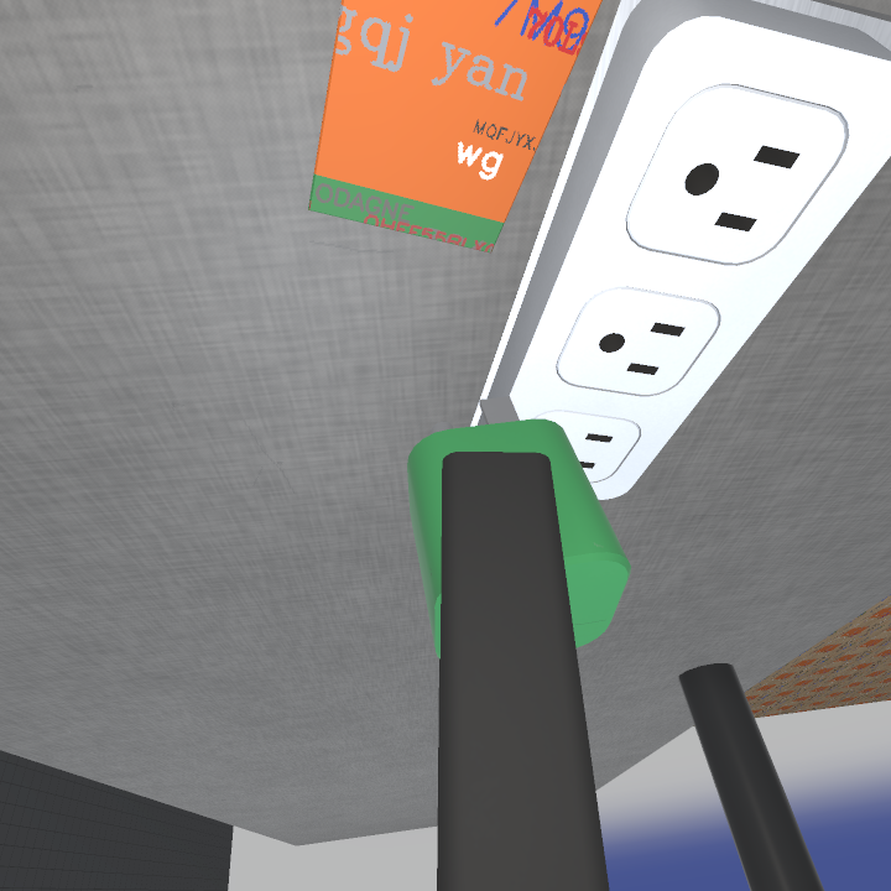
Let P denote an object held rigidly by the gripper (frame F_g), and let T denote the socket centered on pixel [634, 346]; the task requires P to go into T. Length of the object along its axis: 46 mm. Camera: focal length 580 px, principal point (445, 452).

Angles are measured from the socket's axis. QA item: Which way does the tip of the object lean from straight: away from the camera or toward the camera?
The tip leans 4° away from the camera.
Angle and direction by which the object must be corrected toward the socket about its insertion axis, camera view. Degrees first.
10° clockwise
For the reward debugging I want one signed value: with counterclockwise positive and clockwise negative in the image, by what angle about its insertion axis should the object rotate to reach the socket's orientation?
-10°
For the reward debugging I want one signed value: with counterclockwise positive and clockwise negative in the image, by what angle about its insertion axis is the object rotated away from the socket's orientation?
10°
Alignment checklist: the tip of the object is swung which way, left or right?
left
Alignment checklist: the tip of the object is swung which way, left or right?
left
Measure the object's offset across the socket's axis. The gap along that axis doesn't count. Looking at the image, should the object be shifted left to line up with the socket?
No
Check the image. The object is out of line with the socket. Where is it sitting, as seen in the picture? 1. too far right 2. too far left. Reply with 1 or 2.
2
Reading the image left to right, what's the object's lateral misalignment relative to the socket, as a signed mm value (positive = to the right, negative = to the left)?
-39 mm
